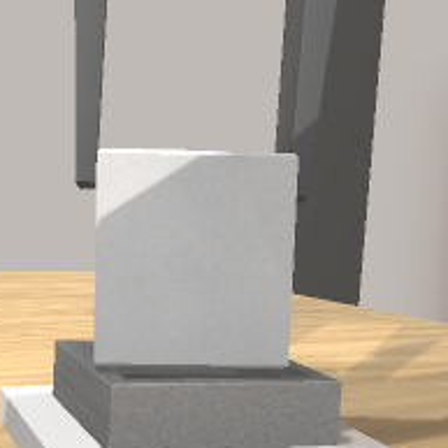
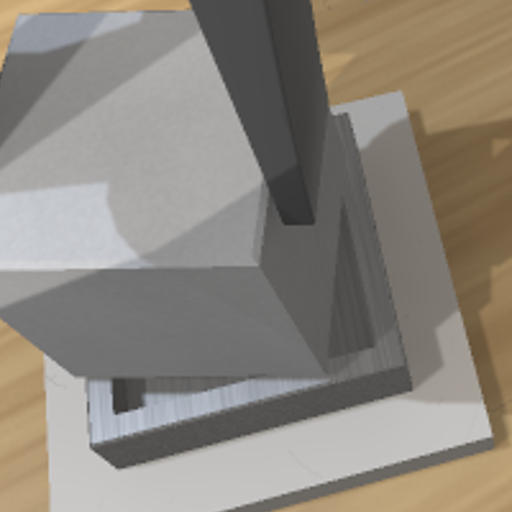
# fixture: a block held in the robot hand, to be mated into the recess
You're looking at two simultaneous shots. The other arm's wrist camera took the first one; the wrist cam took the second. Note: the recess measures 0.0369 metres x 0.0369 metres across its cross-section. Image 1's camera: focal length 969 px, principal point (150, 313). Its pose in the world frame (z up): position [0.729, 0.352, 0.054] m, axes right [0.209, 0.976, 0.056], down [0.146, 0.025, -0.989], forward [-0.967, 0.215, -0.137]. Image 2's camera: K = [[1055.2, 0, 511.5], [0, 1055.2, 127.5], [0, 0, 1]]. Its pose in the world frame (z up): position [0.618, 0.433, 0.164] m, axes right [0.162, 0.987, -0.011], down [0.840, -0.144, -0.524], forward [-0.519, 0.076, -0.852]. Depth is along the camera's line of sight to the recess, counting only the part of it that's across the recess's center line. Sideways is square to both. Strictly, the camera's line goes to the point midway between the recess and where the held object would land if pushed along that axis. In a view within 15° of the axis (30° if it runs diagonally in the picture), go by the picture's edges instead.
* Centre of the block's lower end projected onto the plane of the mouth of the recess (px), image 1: (183, 358)
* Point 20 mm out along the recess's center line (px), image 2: (194, 202)
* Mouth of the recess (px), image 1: (188, 358)
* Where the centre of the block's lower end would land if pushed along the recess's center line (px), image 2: (222, 266)
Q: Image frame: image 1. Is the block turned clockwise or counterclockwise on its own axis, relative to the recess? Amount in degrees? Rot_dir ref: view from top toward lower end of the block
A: Clockwise, 15°
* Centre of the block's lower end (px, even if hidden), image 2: (219, 261)
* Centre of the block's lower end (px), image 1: (183, 350)
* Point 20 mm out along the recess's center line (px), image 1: (194, 258)
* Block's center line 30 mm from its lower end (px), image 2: (151, 162)
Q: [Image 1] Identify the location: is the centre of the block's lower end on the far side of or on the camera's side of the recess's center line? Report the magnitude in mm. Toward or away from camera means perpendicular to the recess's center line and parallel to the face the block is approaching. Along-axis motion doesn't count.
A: 0 mm
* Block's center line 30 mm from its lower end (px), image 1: (188, 197)
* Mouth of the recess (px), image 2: (229, 264)
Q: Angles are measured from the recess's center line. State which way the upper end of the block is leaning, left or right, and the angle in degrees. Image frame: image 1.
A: Left, 2 degrees
